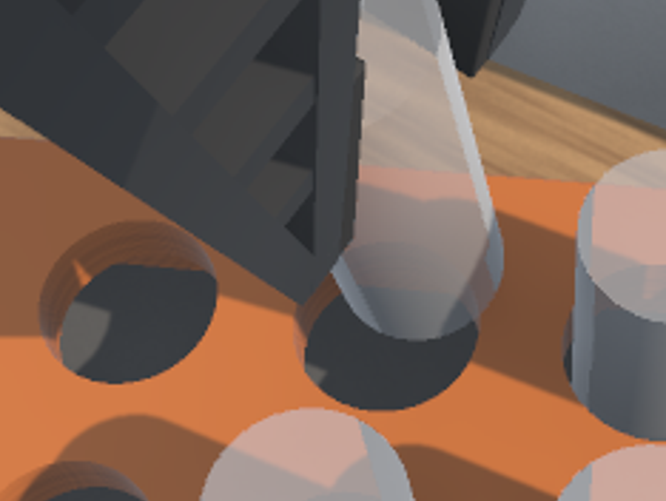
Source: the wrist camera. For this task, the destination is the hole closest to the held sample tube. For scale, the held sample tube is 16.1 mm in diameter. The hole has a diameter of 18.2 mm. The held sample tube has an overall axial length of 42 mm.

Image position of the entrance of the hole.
(385, 324)

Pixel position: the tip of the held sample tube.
(422, 265)

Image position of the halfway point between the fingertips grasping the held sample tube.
(358, 121)

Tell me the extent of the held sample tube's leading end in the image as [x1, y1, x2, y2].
[349, 198, 497, 335]

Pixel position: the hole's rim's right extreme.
(477, 306)

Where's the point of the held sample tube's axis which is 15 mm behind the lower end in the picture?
(395, 198)

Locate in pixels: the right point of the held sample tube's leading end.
(495, 248)

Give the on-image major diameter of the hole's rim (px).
187

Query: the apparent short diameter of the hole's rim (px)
168

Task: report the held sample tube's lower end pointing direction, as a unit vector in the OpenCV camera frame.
[0.18, 0.42, 0.89]

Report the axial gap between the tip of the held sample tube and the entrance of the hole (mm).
2.6

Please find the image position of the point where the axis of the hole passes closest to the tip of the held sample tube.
(383, 312)

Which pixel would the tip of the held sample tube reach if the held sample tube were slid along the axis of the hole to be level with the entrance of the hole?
(424, 277)

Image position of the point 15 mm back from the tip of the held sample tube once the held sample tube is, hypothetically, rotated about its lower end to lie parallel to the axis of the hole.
(409, 187)

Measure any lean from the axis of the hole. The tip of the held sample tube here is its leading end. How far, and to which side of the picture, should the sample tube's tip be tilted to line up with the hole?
5.6° to the left

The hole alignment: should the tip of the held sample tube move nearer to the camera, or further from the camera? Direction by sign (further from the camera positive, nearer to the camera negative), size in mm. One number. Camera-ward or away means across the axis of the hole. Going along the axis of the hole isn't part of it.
-4.2

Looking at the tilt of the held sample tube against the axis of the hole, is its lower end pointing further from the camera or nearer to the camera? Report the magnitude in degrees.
2.9 degrees further
